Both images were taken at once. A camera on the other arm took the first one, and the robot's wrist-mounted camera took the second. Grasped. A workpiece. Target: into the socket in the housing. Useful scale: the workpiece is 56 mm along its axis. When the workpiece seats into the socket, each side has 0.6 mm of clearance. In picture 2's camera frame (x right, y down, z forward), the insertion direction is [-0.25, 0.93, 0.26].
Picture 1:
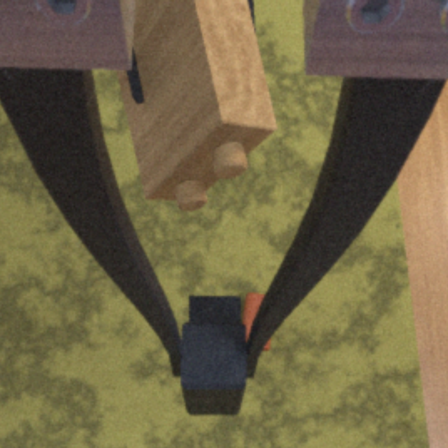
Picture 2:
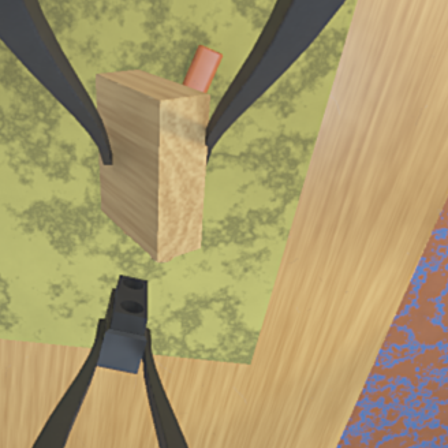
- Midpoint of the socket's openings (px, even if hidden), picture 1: (214, 318)
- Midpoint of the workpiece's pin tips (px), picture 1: (211, 190)
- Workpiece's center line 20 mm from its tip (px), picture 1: (194, 115)
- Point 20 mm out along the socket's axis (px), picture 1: (215, 251)
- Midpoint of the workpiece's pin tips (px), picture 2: (147, 244)
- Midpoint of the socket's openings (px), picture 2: (132, 294)
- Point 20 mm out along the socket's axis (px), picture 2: (144, 249)
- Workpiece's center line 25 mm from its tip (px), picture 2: (147, 178)
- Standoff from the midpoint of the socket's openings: 28.9 mm
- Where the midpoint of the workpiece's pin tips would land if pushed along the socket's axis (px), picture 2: (128, 315)
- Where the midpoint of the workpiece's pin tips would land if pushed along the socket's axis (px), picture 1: (209, 294)
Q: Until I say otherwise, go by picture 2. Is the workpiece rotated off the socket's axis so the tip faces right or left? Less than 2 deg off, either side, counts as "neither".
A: Right
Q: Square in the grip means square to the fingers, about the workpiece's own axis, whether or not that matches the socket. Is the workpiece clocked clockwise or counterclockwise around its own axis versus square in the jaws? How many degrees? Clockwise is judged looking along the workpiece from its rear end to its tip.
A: Counterclockwise, 31.7 deg
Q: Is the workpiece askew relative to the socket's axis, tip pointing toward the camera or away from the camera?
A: Away
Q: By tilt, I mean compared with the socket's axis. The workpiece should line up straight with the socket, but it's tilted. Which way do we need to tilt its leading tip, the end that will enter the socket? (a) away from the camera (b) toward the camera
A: b
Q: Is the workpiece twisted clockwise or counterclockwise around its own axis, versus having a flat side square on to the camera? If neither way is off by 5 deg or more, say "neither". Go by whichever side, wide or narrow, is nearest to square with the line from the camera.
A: Counterclockwise
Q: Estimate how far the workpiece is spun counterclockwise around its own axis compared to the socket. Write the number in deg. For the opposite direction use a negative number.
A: 31.7
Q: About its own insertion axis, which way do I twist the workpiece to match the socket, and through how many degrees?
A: Clockwise, through 31.7 degrees.
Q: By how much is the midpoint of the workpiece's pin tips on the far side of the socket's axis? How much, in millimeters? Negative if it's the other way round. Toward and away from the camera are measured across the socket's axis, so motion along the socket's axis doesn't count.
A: -16.5
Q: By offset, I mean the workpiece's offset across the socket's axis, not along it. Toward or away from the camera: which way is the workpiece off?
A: Toward the camera
